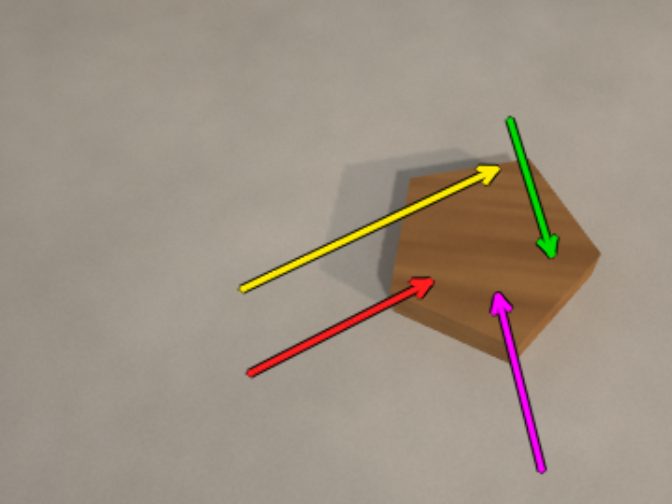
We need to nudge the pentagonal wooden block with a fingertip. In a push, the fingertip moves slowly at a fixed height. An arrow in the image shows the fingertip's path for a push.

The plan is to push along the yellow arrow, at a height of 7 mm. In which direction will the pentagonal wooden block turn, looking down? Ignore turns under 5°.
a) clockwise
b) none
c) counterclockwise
a
